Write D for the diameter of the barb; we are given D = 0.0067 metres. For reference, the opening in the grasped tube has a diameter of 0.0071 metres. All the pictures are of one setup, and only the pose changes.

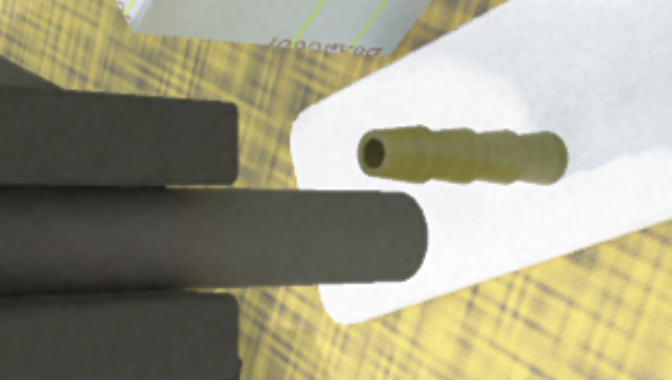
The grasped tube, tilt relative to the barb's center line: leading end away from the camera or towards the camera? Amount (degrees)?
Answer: Towards, 4 deg

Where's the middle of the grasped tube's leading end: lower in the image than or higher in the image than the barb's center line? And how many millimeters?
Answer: Lower, 8.9 mm

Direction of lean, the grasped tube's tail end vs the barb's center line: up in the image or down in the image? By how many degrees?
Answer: 0 deg
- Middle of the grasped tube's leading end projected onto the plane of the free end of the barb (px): (402, 236)

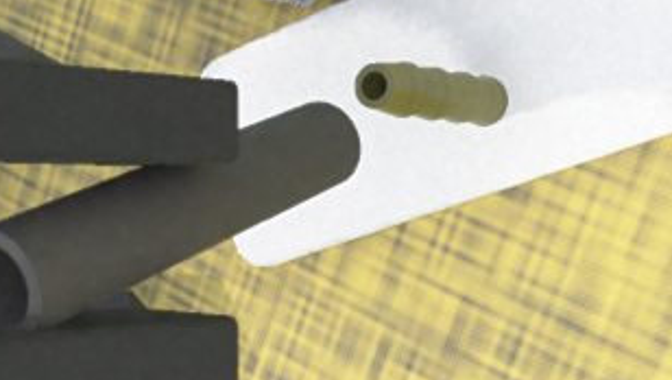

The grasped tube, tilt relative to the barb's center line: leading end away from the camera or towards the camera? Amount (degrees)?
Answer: Away, 2 deg

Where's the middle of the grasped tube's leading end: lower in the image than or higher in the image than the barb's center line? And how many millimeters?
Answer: Lower, 7.0 mm

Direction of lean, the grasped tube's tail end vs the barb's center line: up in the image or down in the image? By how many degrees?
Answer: Down, 14 deg
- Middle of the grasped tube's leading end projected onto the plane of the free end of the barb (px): (357, 145)

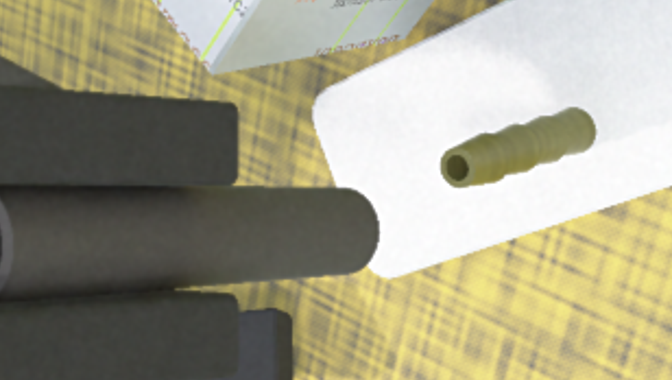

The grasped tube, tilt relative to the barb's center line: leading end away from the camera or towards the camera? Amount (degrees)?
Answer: Away, 7 deg

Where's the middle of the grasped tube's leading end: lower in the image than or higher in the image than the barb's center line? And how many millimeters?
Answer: Lower, 2.8 mm

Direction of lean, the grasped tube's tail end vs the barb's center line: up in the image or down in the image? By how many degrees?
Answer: Up, 10 deg
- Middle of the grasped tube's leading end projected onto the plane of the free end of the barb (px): (475, 186)

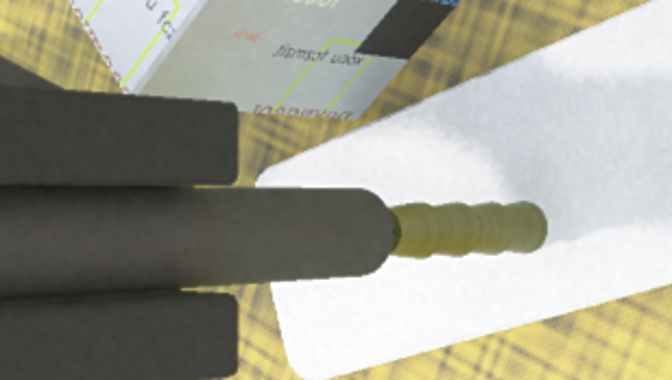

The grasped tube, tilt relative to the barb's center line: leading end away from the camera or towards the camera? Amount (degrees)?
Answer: 0 deg

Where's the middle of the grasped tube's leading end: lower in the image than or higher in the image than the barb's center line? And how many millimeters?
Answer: 0.0 mm

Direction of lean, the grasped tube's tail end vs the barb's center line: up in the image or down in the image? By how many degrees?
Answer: 0 deg
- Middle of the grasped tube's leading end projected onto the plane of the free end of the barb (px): (382, 231)

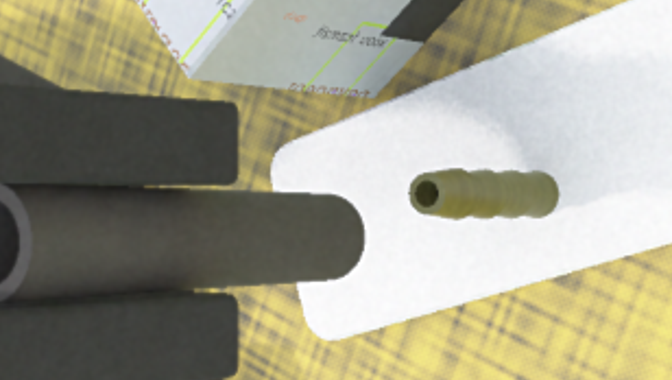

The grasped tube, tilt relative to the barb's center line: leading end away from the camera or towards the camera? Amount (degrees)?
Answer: Away, 4 deg

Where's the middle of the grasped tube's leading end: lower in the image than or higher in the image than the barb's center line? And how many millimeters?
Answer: Lower, 4.9 mm

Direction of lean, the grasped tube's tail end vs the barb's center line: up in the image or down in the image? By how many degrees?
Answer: Up, 1 deg
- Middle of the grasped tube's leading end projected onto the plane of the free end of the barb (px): (429, 233)
